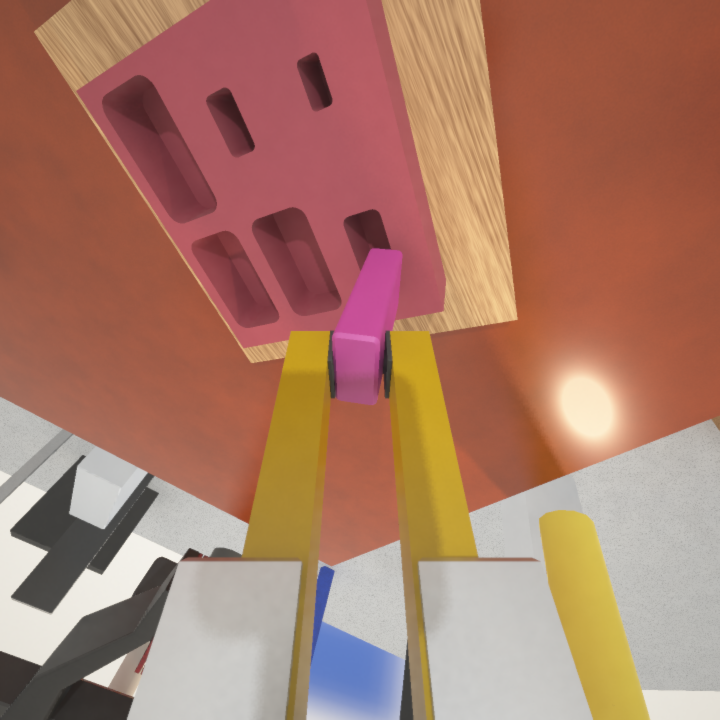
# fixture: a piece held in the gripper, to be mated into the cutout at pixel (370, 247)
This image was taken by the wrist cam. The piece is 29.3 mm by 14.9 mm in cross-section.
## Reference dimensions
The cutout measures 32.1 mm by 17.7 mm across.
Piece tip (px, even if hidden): (384, 278)
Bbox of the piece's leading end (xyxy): [370, 249, 400, 305]
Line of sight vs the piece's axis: 27°
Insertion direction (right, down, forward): [0.22, -0.62, 0.75]
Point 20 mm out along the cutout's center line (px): (361, 266)
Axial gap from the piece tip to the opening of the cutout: 5.3 mm
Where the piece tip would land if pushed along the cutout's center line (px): (386, 273)
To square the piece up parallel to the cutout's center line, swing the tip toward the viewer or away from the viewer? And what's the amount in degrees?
1° toward
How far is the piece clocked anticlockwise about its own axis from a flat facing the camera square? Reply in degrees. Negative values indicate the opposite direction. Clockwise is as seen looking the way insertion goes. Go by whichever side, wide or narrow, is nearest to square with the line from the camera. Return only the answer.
+13
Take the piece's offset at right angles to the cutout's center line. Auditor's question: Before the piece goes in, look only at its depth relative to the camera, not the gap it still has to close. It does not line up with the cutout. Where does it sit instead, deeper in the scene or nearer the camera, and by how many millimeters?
Deeper in the scene, 8.8 mm
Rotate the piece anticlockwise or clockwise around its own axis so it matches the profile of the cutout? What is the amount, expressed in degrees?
21° anticlockwise
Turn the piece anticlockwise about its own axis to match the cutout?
Yes
